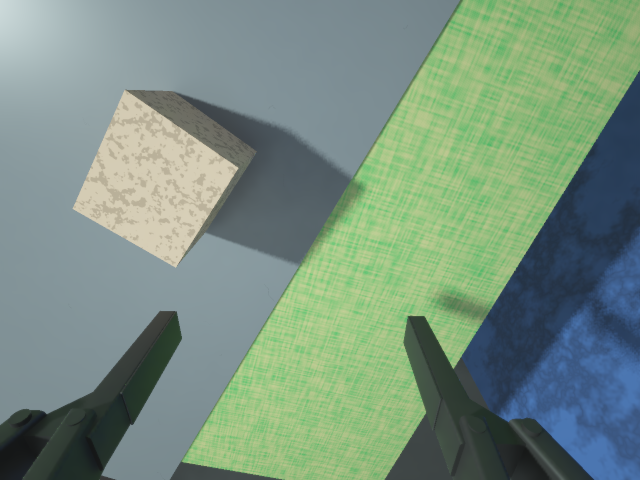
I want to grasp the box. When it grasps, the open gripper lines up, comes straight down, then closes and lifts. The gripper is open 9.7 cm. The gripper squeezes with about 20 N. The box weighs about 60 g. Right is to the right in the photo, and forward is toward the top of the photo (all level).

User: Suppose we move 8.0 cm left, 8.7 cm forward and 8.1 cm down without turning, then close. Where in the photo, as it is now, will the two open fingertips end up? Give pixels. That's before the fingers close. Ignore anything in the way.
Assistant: [65, 101] and [242, 105]

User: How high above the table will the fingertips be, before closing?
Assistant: 2.9 cm

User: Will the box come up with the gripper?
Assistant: No

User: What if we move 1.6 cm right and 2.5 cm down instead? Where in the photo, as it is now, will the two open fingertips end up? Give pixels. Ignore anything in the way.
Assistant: [231, 291] and [424, 295]

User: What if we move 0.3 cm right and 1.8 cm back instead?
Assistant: [193, 357] and [407, 361]
